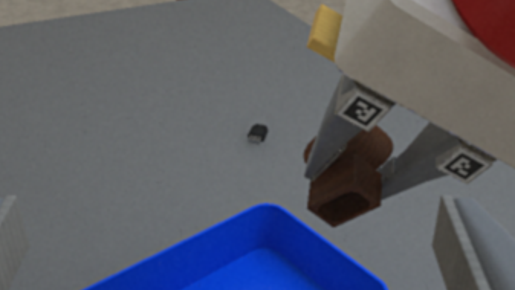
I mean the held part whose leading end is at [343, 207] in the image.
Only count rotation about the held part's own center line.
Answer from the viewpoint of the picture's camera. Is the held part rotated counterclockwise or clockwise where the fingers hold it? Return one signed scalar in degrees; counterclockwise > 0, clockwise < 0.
-16
